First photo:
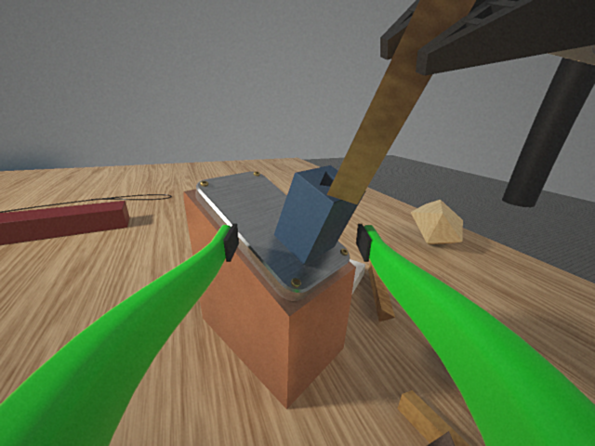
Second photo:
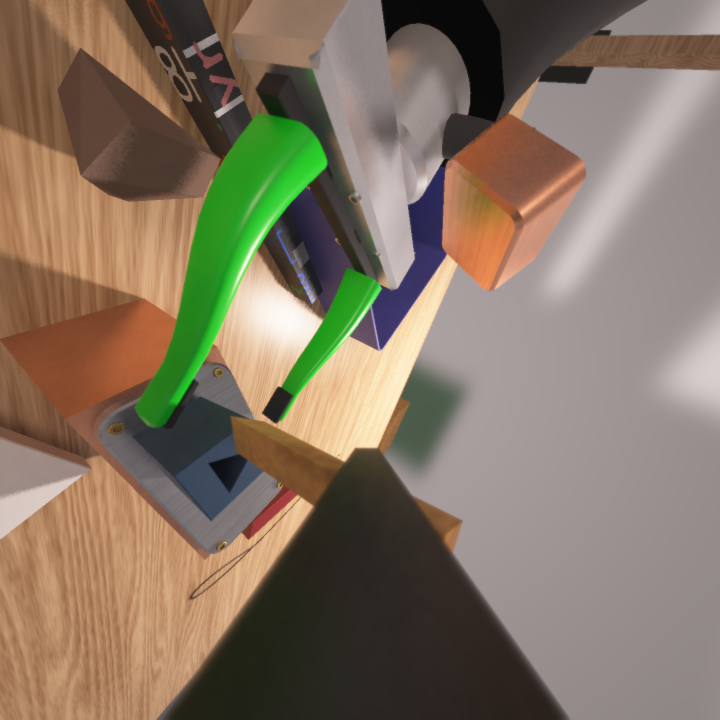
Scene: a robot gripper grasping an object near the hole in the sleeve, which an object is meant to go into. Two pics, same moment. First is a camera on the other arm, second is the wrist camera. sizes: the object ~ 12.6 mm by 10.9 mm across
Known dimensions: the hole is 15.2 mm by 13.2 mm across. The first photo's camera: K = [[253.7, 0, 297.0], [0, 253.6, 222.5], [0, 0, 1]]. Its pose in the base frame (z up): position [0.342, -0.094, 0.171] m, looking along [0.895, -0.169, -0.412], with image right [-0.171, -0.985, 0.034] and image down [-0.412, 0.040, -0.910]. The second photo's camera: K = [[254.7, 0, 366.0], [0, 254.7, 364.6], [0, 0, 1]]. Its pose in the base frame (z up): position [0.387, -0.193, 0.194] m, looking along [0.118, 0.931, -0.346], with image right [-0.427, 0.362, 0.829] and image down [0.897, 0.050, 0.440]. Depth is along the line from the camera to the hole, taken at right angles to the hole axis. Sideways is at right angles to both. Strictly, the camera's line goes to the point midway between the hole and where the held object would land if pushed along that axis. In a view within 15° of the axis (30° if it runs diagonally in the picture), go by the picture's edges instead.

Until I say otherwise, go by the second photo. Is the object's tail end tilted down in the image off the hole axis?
Yes
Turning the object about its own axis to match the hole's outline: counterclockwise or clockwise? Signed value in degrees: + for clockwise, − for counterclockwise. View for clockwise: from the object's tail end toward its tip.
-18
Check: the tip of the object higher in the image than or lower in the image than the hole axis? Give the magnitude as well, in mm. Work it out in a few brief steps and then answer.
Tip at (244, 429), hole at (231, 468)
Gap along the axis ≈ 2.6 mm
Pushed straight in, it lands at (240, 427)
Its miss has a component of 39.9 px up in the image
Scale that way ≈ 3.42 px/mm
Offset = 39.9 / 3.42 = 11.7 mm
=> 11.7 mm higher
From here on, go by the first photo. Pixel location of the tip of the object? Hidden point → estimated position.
(341, 194)
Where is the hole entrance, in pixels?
(331, 181)
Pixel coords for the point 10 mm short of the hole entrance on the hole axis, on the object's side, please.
(340, 161)
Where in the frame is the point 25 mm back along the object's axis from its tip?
(372, 134)
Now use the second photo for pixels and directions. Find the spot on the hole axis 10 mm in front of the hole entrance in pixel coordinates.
(248, 480)
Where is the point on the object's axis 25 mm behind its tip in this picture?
(291, 457)
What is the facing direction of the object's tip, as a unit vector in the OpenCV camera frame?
[-0.80, -0.15, 0.58]
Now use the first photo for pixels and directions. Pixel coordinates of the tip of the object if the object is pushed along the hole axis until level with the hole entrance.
(338, 200)
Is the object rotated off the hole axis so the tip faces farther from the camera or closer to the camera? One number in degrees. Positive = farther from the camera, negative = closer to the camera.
-2
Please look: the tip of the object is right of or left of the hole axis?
Right
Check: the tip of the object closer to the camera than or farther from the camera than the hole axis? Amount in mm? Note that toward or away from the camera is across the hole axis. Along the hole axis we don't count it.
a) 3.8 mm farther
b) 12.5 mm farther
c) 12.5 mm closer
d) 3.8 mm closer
c
